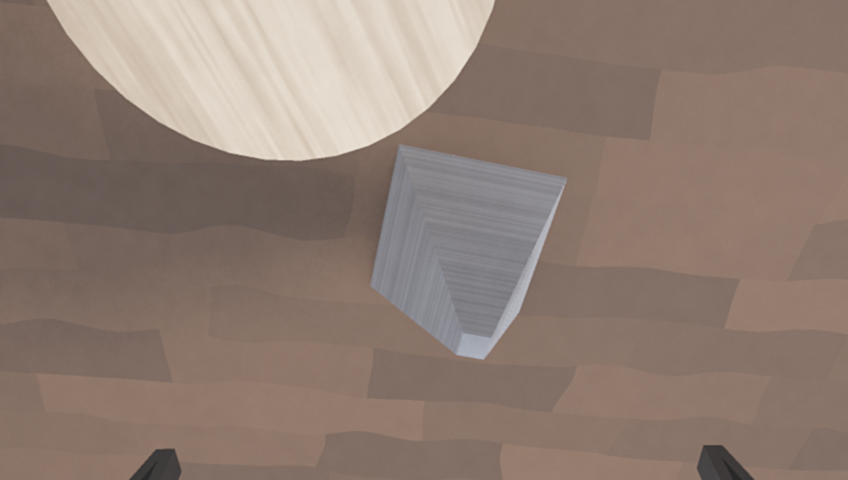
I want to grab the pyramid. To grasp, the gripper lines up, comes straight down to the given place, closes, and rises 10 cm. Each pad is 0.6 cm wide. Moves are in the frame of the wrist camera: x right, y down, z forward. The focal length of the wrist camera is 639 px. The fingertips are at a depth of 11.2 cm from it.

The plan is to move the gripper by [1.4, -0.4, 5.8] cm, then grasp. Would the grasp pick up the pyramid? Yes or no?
No
